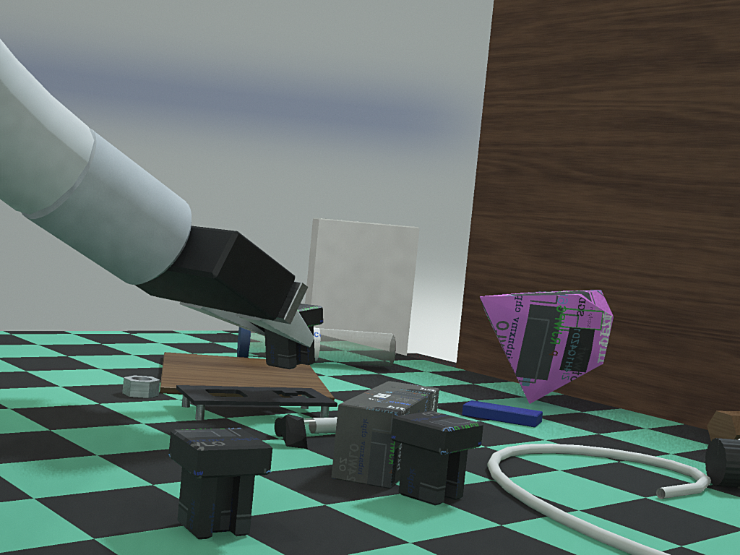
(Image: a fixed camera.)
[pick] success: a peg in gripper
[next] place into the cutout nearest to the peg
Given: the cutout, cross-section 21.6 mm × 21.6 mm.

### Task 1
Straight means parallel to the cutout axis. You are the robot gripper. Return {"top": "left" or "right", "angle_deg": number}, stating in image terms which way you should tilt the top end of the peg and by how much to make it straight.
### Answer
{"top": "right", "angle_deg": 8}
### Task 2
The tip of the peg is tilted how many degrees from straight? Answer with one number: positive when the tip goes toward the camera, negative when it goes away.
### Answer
-3°
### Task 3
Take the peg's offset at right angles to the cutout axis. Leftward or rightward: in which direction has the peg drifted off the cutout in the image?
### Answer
Leftward
